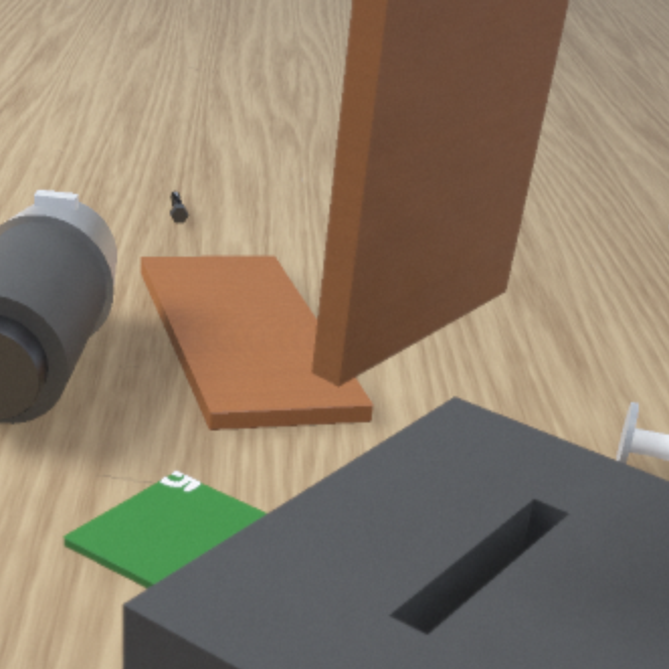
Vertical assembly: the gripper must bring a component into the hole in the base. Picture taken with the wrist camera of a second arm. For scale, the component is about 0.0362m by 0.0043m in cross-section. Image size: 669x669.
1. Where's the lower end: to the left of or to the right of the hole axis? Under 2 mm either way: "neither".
left
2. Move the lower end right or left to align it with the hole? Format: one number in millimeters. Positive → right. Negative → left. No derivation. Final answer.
14
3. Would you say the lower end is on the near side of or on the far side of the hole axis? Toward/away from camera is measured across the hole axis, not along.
far side
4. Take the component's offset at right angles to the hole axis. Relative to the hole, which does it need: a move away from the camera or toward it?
toward
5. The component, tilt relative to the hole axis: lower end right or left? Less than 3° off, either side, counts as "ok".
ok
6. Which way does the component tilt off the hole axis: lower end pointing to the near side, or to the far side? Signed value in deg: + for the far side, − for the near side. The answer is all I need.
5.9
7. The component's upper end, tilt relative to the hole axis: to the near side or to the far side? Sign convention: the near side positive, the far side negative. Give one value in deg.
5.9
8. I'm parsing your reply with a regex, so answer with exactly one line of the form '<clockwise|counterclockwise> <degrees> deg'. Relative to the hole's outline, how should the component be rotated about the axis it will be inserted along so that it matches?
counterclockwise 3.9 deg
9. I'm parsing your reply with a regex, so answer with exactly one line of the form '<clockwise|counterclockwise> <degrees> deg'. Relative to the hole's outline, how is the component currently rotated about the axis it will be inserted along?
clockwise 3.9 deg
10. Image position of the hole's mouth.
(485, 561)
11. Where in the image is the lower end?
(414, 331)
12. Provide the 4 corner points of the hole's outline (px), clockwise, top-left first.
(388, 615), (534, 498), (569, 513), (427, 635)
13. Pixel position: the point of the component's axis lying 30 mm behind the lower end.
(453, 98)
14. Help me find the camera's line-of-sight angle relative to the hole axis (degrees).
57.2°
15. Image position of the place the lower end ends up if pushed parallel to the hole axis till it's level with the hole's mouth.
(391, 483)
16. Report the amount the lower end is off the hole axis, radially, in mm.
21 mm
